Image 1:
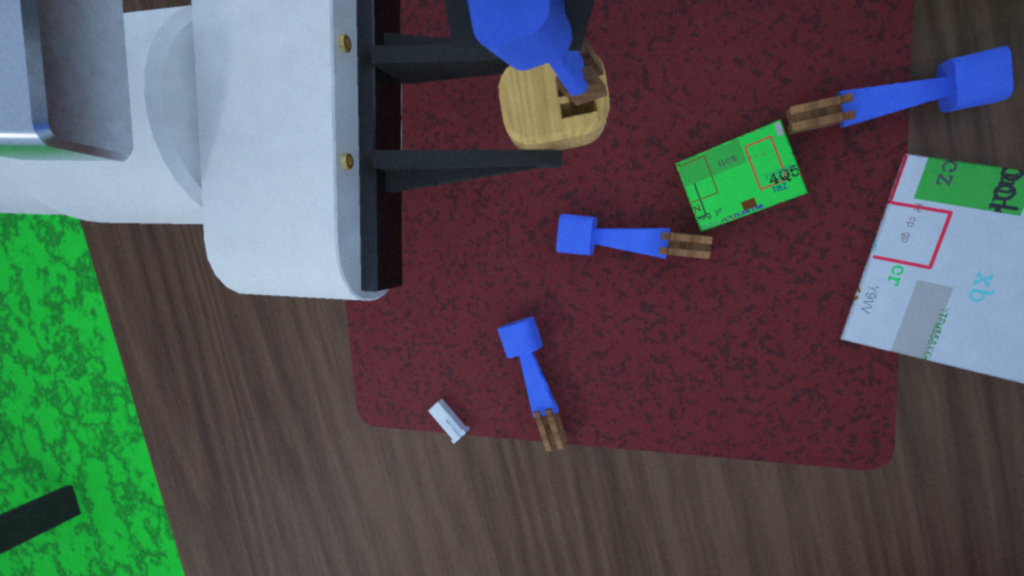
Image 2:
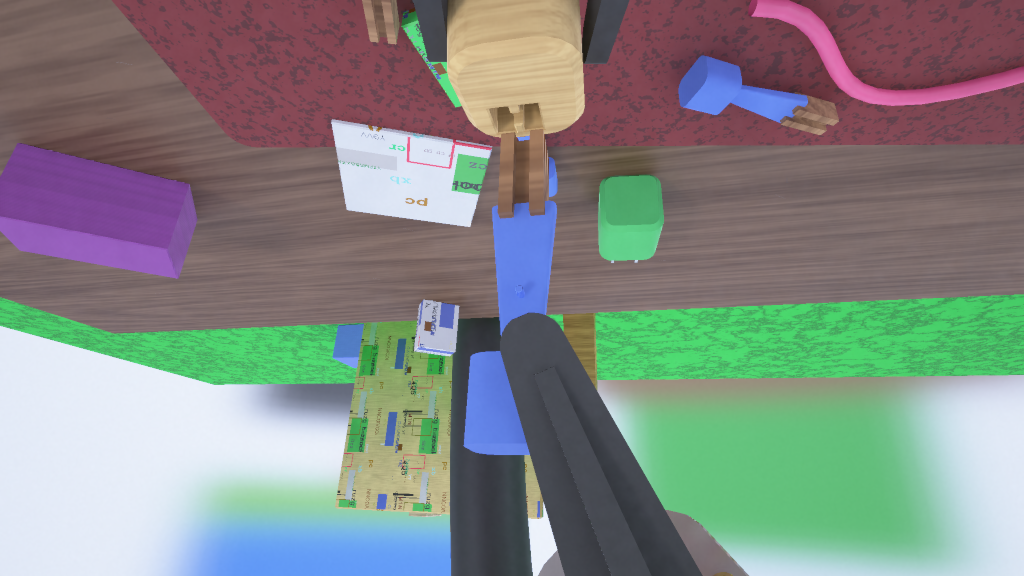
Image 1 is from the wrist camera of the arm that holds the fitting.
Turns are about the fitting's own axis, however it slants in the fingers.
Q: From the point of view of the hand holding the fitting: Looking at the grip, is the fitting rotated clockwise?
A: No
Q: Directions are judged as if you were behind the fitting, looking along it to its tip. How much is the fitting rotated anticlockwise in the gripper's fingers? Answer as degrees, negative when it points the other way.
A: 12.5
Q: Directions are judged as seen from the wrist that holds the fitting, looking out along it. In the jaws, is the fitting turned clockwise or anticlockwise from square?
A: Anticlockwise
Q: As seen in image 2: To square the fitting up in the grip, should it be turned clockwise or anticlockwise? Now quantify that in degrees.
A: 12.5° clockwise
